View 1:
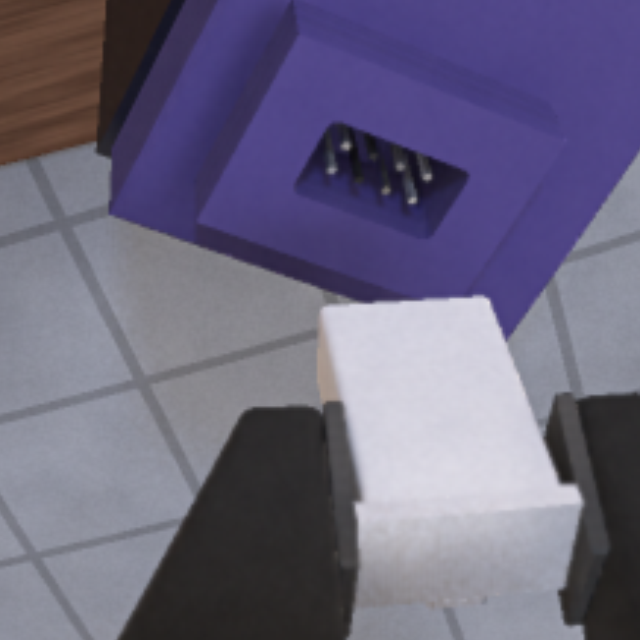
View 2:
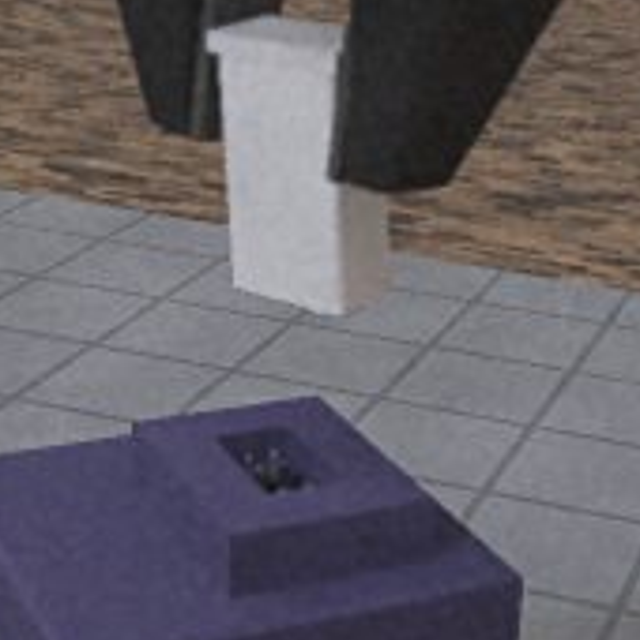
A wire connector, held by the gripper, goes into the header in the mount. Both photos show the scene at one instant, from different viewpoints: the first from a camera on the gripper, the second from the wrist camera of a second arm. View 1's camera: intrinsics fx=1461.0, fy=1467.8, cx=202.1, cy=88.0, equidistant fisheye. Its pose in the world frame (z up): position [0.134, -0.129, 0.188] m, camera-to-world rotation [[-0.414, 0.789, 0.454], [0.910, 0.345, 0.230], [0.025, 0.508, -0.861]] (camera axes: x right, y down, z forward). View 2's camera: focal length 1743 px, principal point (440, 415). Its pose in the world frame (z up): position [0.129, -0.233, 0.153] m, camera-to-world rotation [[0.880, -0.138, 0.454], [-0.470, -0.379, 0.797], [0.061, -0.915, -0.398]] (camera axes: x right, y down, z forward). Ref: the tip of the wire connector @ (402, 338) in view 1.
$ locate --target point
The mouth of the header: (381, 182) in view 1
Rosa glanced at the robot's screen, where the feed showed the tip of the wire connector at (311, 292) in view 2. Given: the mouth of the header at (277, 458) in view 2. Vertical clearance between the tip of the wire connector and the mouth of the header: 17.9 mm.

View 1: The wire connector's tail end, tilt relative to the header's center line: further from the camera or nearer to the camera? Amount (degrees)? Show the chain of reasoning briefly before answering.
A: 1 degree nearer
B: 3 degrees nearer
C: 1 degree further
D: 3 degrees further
If it were straight, the wire connector would be seen about 41° from end-on
It's seen about 38° from end-on
Its tail end leans 41 - 38 = 3° nearer to the camera, so its tip points further from the camera
=> B
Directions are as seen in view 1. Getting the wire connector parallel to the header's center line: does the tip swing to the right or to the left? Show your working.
Tip at (402, 338)
20 mm back along its center line: (447, 493)
If it were straight, that would be at (435, 505)
The difference has a component of 14.0 px to the right
At about 13.01 px/mm, that's 14.0 / 13.01 = 1.1 mm
Its tail end leans asin(1.1 / 20) = 3° that way, so its tip points to the left
=> Right
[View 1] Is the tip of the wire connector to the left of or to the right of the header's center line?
Left
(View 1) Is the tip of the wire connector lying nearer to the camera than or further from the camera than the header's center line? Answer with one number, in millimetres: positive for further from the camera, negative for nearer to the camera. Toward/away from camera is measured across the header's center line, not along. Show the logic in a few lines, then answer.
View 1: tip at (402, 338), header at (381, 182)
View 2: tip at (311, 292), header at (277, 458)
Let g be the gap along the axis, d the offset away from view 1's camera, and s the offset to the right in view 1
s ≈ -1.2 mm
In view 1 it looks 13.7 mm out along the axis: 0.58 g + 0.82 d + 0.01 s = 13.7
In view 2 it looks 17.5 mm out along the axis: 0.91 g + 0.38 d + 0.2 s = 17.5
Solving: g = 17.8 mm, d = 4.2 mm
=> 4.2
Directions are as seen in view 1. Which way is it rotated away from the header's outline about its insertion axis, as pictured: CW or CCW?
CCW
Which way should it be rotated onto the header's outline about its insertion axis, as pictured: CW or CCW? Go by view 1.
CW
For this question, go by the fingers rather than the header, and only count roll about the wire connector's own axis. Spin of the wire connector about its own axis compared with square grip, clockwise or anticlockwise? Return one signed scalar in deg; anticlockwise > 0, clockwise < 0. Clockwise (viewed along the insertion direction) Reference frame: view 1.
0
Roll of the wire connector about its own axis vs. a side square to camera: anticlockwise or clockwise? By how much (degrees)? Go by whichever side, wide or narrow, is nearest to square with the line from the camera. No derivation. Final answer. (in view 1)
17 degrees clockwise
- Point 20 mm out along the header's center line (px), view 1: (411, 315)
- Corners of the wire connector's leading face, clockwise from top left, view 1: (319, 304), (489, 293), (480, 371), (315, 382)
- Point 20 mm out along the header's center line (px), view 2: (282, 281)
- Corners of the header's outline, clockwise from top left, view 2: (212, 436), (287, 425), (346, 481), (267, 495)
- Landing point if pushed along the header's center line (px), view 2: (306, 447)
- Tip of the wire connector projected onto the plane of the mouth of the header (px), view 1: (377, 219)
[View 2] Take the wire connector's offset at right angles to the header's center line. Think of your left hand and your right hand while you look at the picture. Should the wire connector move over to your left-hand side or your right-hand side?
It should move over to the left-hand side.
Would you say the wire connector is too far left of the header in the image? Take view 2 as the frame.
No
